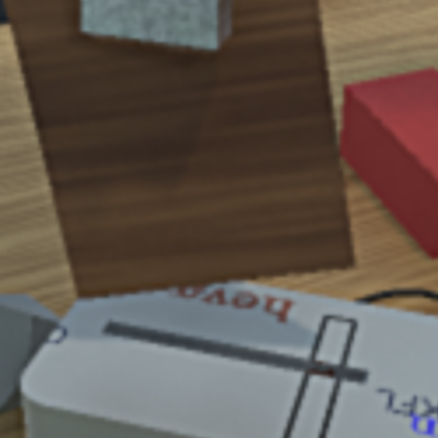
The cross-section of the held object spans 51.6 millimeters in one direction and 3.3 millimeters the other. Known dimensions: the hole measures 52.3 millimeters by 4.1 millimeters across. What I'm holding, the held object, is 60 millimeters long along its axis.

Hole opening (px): [232, 351]
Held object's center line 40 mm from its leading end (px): [174, 68]

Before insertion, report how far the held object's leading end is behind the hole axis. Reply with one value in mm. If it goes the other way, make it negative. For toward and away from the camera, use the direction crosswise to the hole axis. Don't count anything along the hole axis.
0.7
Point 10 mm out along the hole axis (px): [234, 309]
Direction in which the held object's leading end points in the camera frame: [0.15, 0.93, 0.32]

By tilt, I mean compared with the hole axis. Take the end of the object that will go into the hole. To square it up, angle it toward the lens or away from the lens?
Away from the lens

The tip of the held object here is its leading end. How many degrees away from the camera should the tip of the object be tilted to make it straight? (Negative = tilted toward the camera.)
10.8°

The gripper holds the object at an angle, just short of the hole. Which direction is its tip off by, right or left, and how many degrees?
Right, 11.3 degrees

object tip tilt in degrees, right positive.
11.3
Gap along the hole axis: 15.8 mm
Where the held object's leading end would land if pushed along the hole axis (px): [214, 349]
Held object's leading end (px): [216, 281]
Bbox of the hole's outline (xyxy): [100, 320, 369, 384]
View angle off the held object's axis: 66.7°

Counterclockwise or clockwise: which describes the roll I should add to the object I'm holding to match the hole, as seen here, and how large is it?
Clockwise, 10.5°.

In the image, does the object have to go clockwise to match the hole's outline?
Yes.
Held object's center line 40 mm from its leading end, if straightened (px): [220, 78]
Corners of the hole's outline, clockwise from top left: [108, 320], [369, 370], [365, 384], [100, 333]
